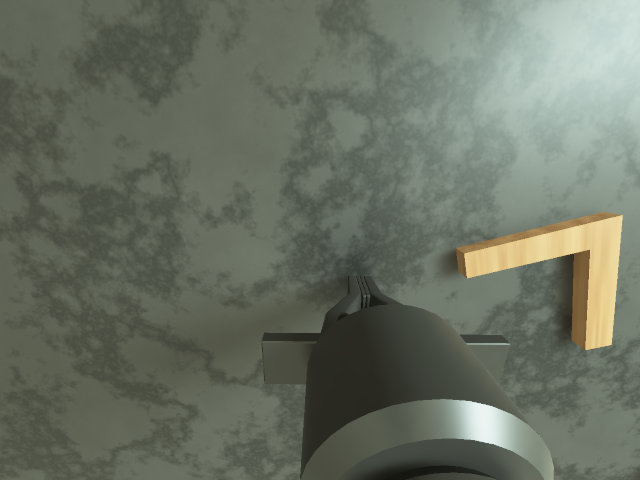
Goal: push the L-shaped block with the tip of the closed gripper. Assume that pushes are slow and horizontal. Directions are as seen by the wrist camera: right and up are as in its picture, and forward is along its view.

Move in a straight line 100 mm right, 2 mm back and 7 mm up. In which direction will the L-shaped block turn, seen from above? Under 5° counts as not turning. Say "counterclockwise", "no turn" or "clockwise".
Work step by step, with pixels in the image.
The push goes from (359, 285) to (513, 276).
In the image, it goes mostly right.
The center of mass is at (562, 269).
The push's line passes through the center of mass.
Pushing right, through the center of mass, slides it with almost no turn.
Answer: no turn
